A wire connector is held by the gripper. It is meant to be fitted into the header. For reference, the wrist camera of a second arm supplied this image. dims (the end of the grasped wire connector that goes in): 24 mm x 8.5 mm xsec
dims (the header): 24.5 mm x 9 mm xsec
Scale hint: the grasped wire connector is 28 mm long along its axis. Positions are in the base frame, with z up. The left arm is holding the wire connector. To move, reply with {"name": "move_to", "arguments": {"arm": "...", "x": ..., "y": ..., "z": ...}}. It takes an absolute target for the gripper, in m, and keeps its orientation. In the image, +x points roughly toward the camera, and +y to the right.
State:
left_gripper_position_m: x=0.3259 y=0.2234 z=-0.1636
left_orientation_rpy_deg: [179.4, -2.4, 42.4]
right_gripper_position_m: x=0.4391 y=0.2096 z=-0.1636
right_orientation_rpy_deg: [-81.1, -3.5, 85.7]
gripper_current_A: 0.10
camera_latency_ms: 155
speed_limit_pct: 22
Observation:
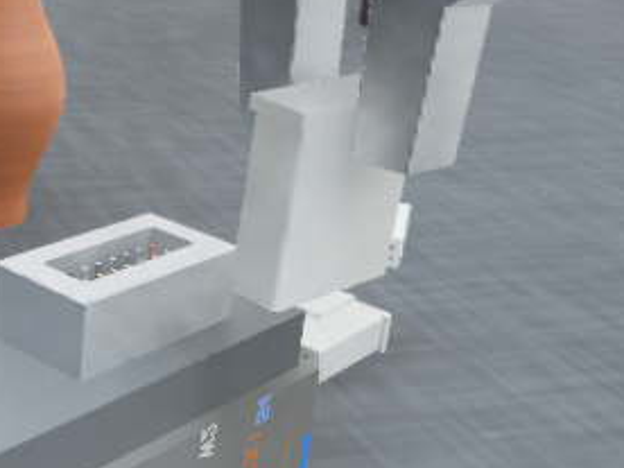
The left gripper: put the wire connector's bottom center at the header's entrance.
{"name": "move_to", "arguments": {"arm": "left", "x": 0.3162, "y": 0.1970, "z": -0.1653}}
